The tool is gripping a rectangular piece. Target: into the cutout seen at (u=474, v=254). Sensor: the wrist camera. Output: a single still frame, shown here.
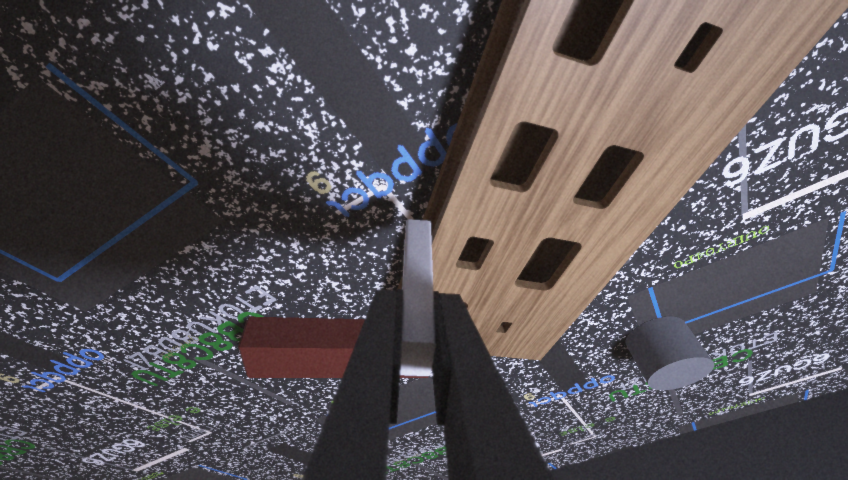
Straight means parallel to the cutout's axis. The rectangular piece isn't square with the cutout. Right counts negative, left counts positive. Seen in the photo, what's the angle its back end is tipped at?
4°

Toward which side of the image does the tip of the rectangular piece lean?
Right

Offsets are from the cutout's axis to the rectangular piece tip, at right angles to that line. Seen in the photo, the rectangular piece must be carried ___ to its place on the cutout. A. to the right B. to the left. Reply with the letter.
A

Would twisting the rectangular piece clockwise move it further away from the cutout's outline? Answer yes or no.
No

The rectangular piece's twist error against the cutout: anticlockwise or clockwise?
The twist error is anticlockwise.

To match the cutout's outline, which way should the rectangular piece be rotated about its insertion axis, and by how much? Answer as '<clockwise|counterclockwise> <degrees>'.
clockwise 11

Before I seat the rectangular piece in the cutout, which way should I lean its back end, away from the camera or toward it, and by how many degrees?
Away from the camera, by 3 degrees.

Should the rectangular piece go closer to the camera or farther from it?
Farther

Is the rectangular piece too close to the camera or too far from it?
Too close
